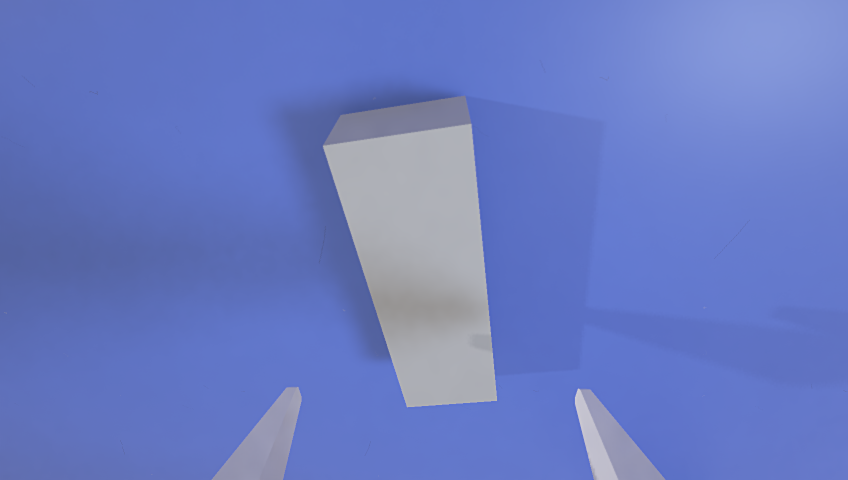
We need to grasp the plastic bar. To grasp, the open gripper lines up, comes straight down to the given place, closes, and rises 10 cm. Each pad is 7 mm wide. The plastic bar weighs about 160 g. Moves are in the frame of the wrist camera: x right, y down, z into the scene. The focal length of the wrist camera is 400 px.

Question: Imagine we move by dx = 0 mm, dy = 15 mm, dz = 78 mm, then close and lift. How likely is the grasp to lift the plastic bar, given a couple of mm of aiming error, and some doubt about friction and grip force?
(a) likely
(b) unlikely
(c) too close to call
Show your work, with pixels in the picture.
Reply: Open fingertips: (346, 364) and (520, 365)
Their height above the table: 9 mm
Way in: clear.
The fingers overlap it by 19 mm from their tips.
Width at the pads: 44 mm
Once gripped, the pads press on it head-on.
Weight: about 160 g
Center of mass: (430, 279), 65 mm horizontally from the middle of where it's gripped
The pads can hold that.
Answer: a

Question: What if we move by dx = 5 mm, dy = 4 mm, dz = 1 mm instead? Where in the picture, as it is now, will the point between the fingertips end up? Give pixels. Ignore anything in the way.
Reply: (451, 405)

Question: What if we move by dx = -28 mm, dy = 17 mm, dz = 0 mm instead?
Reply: (352, 444)

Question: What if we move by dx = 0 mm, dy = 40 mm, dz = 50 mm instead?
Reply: (433, 438)

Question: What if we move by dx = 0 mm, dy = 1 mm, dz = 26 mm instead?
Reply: (434, 368)

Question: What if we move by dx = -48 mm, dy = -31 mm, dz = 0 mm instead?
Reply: (292, 298)

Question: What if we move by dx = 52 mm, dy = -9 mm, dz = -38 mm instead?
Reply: (663, 416)

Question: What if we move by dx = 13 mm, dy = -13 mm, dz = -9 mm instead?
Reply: (479, 362)

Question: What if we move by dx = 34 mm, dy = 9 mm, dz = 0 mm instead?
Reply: (538, 421)
